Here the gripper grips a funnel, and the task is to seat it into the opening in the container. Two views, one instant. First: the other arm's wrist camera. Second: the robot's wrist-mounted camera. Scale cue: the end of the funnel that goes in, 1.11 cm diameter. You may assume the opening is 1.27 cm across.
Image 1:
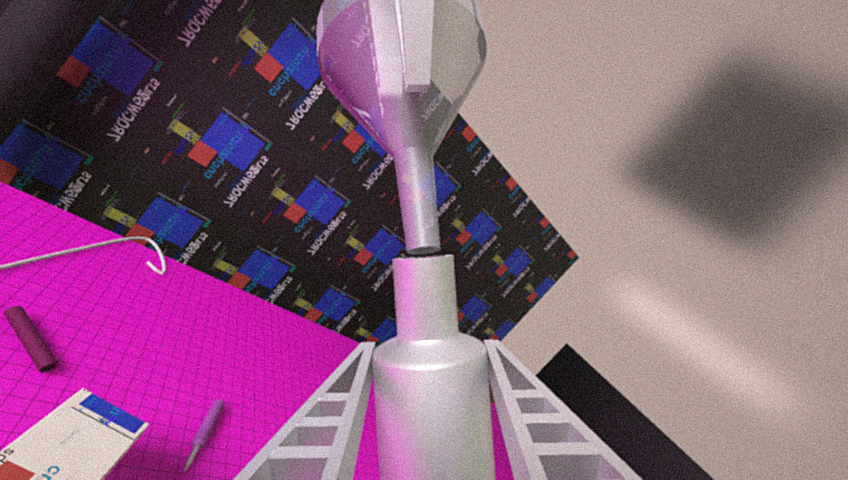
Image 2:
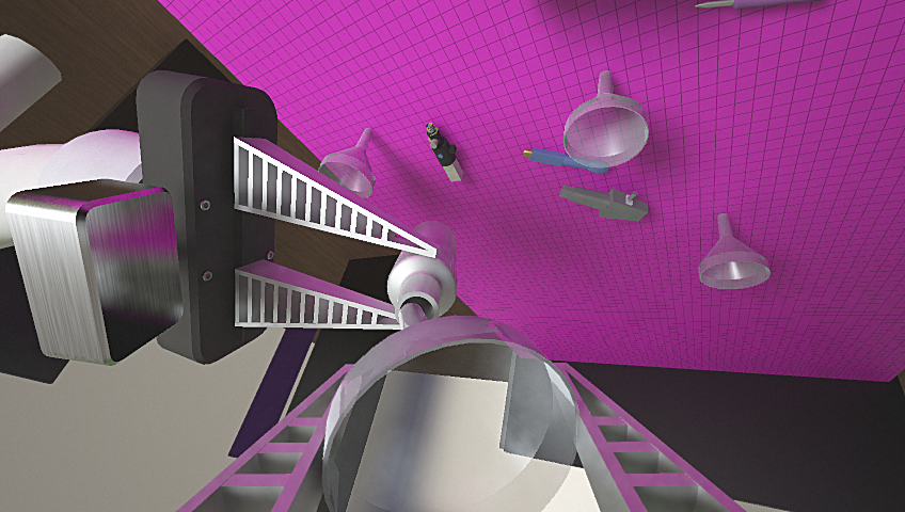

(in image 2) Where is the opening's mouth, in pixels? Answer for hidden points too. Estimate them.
(416, 312)

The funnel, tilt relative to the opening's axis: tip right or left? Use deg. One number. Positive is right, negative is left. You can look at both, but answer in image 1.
2

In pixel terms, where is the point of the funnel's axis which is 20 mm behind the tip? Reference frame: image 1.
(416, 181)

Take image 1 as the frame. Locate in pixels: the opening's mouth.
(422, 257)

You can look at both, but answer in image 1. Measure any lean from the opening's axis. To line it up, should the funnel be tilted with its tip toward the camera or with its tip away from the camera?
Tilt it 14° with its tip away from the camera.

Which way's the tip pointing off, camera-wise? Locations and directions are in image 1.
Toward the camera.

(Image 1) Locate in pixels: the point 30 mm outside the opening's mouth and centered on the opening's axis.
(415, 147)

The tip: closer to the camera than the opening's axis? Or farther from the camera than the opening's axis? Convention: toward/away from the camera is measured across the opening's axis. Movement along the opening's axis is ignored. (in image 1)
closer

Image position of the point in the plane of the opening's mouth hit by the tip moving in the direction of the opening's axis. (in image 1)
(424, 257)

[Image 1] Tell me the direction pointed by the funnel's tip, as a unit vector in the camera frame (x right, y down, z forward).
[0.10, 0.96, -0.26]

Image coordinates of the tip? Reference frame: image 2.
(410, 314)

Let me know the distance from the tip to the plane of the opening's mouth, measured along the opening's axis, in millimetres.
1.8

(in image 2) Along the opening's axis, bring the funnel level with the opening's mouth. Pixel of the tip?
(411, 312)

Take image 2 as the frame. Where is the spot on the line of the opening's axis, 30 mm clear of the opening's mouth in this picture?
(407, 355)

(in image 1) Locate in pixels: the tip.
(423, 250)

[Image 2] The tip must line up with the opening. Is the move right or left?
right

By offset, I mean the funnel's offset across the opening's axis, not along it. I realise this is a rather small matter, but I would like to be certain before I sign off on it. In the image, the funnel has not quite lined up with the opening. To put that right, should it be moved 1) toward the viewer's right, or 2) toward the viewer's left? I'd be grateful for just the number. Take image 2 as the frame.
1

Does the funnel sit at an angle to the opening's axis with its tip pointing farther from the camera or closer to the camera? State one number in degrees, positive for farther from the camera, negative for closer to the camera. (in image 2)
4

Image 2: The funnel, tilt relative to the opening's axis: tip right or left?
left

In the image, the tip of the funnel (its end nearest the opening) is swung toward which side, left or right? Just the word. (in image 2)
left
